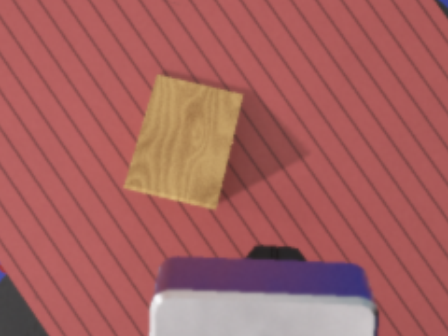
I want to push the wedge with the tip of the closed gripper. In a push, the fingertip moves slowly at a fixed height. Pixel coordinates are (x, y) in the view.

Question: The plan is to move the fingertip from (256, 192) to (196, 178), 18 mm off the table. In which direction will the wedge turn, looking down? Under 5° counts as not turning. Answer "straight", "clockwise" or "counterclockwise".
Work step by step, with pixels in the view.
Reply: In the view, it goes mostly left.
The center of mass is at (182, 154).
The push's line passes below the center of mass.
Pushing left, below the center of mass, turns it clockwise.
Answer: clockwise
